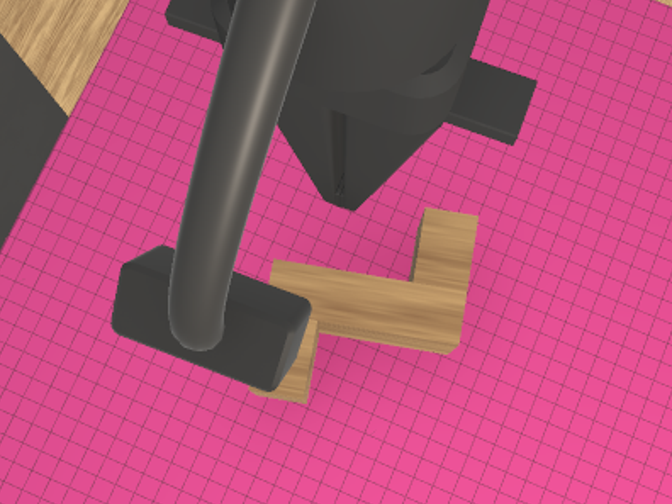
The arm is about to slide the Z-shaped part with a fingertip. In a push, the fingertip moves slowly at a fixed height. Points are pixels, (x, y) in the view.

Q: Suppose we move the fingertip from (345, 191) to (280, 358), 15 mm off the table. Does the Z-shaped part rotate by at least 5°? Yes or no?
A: Yes
